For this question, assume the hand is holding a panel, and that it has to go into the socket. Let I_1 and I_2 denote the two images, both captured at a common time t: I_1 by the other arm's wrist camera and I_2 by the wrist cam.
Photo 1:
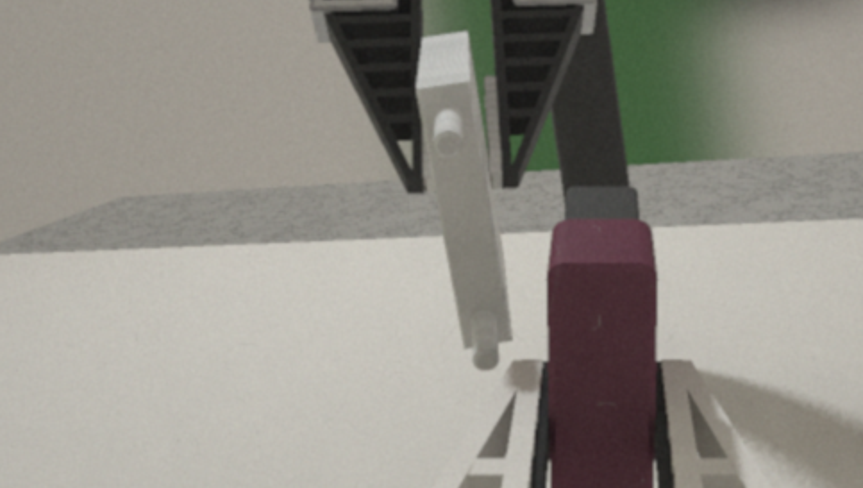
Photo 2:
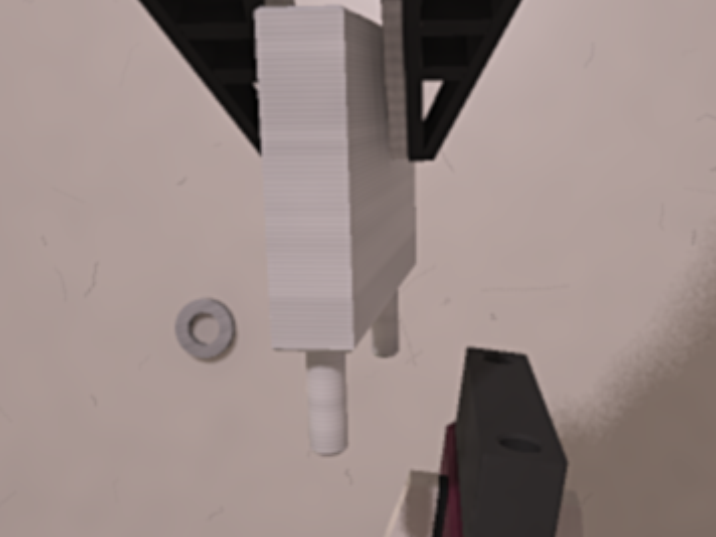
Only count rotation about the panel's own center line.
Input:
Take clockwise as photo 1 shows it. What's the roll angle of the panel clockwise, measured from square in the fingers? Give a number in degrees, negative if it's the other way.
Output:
-6
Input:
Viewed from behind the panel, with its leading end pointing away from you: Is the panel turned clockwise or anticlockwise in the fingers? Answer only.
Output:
Clockwise
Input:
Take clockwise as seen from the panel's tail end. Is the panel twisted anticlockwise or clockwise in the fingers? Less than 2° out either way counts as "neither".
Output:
Clockwise
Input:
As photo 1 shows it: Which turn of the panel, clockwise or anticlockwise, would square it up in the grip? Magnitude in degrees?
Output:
6° clockwise
